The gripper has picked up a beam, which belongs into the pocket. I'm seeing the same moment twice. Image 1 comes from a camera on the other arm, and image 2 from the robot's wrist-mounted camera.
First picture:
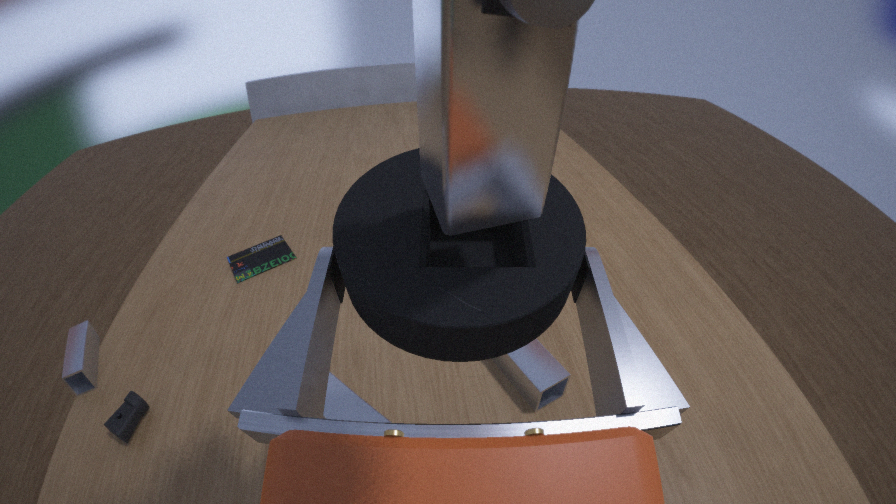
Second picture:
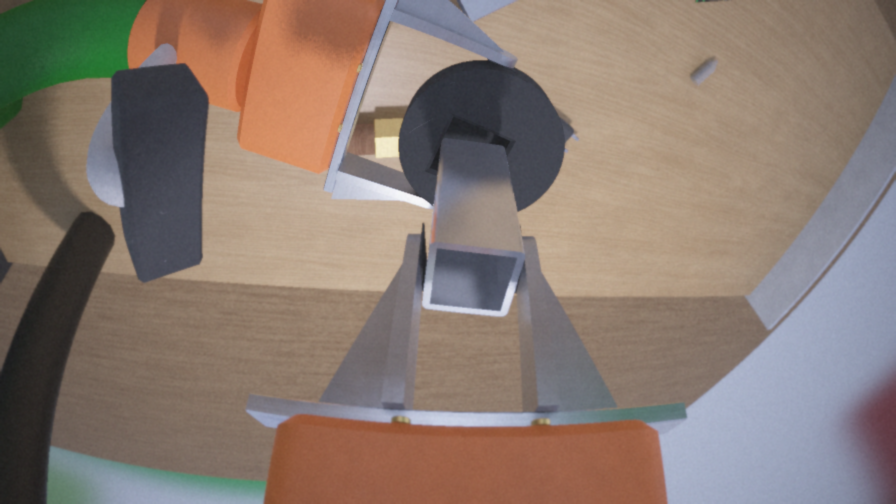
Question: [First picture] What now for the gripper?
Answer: Twist the beam 16° clockwise, as seen from its back end. Then slide it straight in.
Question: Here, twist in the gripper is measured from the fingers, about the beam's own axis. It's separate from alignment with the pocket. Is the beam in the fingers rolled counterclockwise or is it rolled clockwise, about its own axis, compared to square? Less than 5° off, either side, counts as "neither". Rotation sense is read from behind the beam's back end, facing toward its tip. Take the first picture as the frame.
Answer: Clockwise
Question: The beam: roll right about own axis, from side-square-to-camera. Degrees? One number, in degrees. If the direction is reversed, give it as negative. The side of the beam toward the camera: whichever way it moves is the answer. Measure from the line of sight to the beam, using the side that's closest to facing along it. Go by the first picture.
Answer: 22
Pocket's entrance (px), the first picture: (475, 225)
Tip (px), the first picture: (479, 191)
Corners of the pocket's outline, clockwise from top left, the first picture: (428, 193), (517, 194), (529, 262), (425, 262)
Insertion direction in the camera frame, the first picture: [0.00, 0.65, 0.76]
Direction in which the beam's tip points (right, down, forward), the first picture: [0.00, 0.65, 0.76]
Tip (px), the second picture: (469, 169)
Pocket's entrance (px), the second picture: (469, 156)
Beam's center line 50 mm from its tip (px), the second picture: (470, 231)
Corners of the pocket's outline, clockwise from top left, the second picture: (453, 118), (510, 142), (483, 190), (429, 169)
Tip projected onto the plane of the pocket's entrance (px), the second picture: (469, 156)
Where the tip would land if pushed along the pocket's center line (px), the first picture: (476, 225)
